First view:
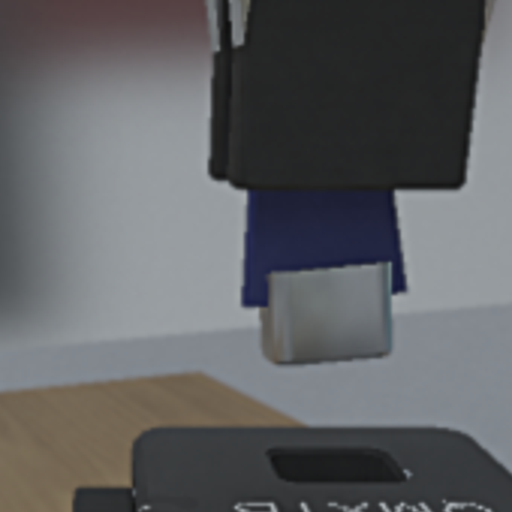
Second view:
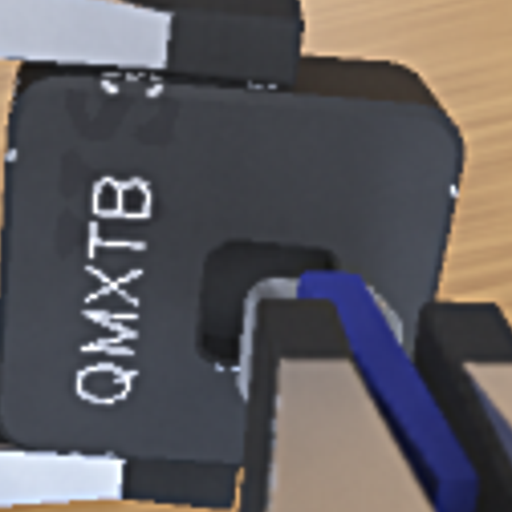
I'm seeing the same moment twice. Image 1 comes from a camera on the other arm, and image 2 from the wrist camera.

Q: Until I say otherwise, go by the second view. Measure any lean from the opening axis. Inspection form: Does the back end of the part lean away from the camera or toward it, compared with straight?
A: The back end leans 2.7° toward the camera.
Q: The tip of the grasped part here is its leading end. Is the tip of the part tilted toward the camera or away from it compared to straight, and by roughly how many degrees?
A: Away from the camera, 2.7°
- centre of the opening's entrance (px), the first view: [334, 464]
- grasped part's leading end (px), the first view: [324, 356]
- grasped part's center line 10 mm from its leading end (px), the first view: [321, 249]
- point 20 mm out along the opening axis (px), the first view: [351, 254]
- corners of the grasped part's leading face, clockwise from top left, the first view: [262, 357], [366, 347], [394, 356], [279, 367]
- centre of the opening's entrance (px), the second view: [267, 307]
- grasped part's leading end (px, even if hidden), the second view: [304, 340]
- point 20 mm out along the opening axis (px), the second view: [291, 402]
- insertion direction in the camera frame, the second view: [0.00, -0.48, 0.88]
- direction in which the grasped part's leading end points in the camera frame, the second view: [-0.11, -0.40, 0.91]
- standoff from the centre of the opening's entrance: 10.2 mm
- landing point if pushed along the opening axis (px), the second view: [291, 295]
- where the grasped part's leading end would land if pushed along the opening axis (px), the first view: [316, 458]
